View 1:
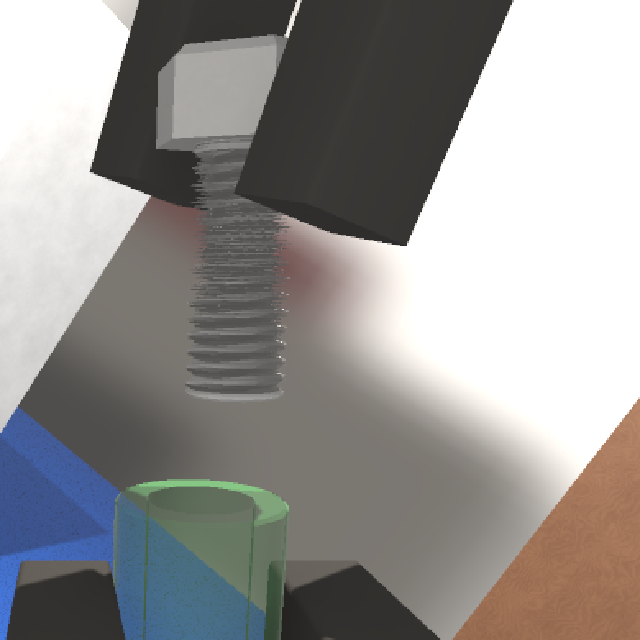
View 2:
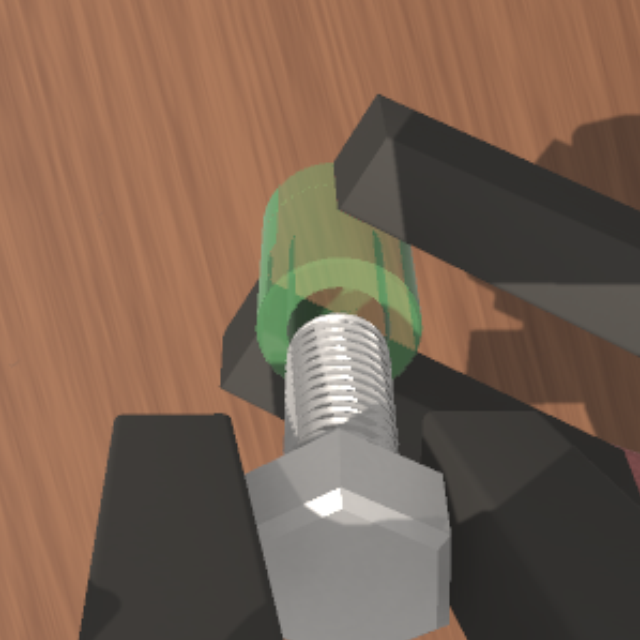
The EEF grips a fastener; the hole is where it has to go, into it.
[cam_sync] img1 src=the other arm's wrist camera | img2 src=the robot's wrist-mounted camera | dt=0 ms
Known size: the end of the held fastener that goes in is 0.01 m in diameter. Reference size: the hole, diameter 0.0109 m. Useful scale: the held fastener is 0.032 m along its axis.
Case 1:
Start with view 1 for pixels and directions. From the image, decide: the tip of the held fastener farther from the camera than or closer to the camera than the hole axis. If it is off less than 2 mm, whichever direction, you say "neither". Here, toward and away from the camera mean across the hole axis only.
Farther

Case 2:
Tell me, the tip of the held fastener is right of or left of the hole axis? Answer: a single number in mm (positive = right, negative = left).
+2.8

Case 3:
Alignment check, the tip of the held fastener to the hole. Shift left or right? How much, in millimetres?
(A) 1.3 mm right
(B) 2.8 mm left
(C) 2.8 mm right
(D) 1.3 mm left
B
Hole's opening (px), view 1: (200, 499)
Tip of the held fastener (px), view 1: (233, 395)
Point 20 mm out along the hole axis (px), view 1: (209, 299)
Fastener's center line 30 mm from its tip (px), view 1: (248, 78)
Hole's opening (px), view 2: (338, 331)
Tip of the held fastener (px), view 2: (338, 353)
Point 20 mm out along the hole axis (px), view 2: (343, 447)
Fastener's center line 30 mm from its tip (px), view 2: (343, 569)
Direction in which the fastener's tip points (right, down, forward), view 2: [0.13, -0.51, 0.85]
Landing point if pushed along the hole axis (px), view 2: (335, 299)
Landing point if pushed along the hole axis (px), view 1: (228, 493)
